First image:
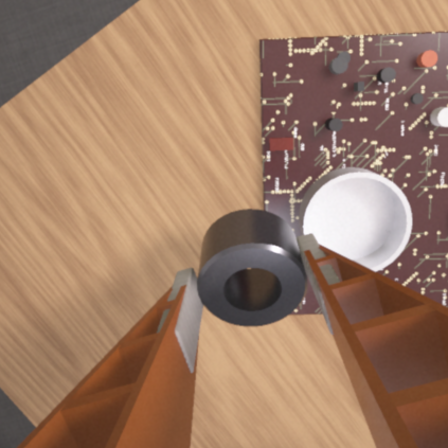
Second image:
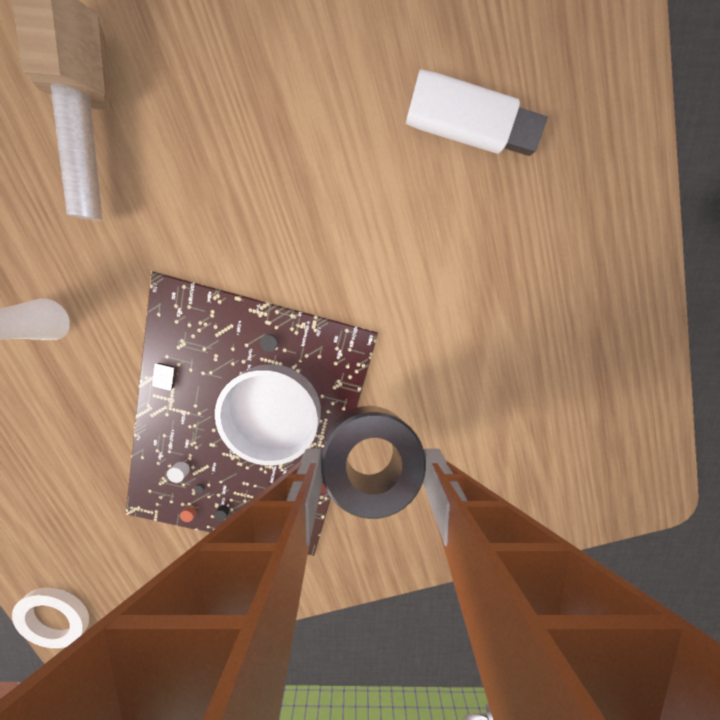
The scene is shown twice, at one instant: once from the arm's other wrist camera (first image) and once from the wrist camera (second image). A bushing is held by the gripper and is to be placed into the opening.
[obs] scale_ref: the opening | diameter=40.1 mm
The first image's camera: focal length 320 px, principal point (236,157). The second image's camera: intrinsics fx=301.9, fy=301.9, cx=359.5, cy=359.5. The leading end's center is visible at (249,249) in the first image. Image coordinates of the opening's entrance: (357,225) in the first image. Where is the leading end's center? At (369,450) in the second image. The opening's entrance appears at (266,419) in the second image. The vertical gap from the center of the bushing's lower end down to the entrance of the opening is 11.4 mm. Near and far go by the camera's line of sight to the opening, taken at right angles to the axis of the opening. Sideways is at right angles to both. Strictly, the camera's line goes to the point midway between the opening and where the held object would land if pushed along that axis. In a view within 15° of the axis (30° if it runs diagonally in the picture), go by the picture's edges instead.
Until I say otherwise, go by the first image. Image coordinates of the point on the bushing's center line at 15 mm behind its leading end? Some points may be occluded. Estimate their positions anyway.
(251,279)
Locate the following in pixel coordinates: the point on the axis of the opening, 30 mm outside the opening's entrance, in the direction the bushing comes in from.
(392,259)
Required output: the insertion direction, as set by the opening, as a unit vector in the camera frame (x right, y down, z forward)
[0.01, -0.15, 0.99]
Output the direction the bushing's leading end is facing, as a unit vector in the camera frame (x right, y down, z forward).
[-0.01, -0.41, 0.91]
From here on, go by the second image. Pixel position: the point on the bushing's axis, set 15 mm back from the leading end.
(372,461)
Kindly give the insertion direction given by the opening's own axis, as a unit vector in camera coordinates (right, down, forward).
[0.00, -0.23, 0.97]
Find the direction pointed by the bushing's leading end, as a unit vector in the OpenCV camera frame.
[-0.05, 0.03, 1.00]
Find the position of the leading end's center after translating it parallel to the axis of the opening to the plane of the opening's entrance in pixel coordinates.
(368,436)
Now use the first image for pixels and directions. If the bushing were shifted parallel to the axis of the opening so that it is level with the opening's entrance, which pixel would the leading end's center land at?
(248,237)
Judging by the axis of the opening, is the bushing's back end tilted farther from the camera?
Yes
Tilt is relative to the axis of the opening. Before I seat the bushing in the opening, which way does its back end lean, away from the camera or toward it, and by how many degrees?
Away from the camera, by 15 degrees.
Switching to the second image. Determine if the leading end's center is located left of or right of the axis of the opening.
Right
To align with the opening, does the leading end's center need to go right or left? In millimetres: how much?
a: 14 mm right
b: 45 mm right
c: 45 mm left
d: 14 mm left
c
